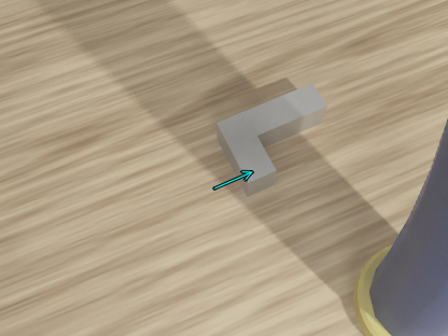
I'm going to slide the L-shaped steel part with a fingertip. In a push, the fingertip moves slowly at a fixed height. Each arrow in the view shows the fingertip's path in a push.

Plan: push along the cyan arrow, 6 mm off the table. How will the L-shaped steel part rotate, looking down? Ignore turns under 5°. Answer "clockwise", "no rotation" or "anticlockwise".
anticlockwise
